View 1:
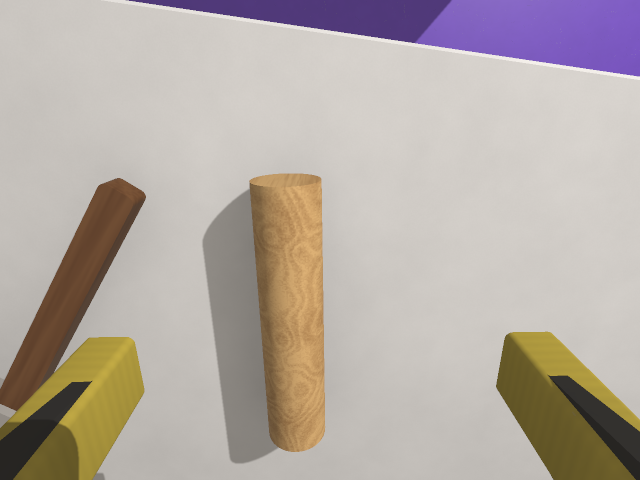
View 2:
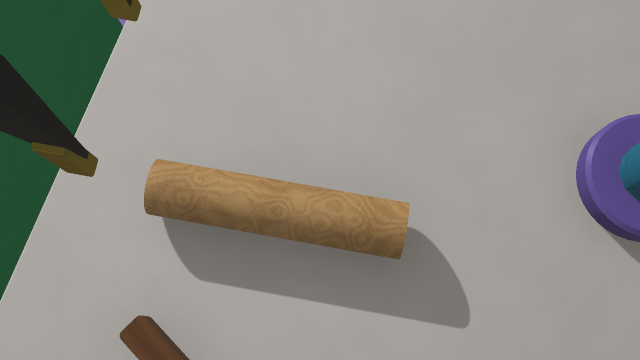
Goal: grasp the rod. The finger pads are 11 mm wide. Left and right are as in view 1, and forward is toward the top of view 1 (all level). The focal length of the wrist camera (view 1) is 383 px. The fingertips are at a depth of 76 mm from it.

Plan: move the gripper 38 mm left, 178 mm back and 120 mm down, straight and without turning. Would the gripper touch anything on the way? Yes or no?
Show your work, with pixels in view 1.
Path of the gripper's tip: (320, 363) to (260, 472)
Height above the table: 164 mm to 44 mm
Nothing is in the way.
Answer: No
